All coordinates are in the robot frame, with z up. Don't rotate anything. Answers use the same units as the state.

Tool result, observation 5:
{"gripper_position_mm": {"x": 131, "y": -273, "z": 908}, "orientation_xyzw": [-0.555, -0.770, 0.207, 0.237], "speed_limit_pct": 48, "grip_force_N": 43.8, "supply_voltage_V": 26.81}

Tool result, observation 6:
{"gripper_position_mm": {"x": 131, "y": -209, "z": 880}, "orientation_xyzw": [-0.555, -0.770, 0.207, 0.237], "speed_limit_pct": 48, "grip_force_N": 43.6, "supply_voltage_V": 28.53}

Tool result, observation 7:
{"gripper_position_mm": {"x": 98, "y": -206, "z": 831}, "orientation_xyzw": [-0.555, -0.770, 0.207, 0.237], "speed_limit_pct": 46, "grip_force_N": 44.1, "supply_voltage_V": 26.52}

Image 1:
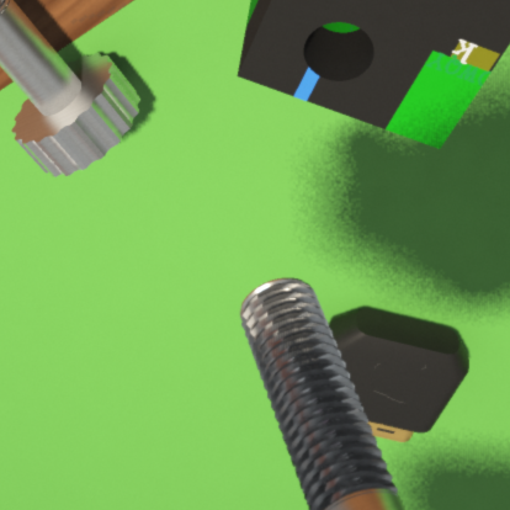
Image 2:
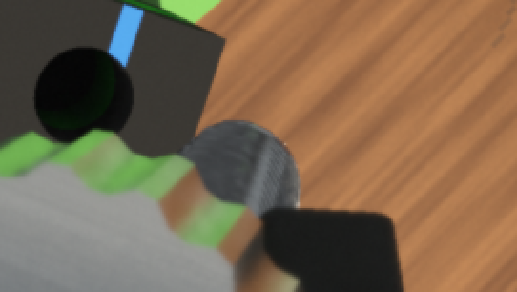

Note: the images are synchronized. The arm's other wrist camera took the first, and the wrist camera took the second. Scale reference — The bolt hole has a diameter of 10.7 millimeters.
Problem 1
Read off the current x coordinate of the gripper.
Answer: 98

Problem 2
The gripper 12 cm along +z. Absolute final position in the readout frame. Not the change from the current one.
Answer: {"x": 98, "y": -206, "z": 951}

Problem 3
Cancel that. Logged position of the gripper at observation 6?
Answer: {"x": 131, "y": -209, "z": 880}
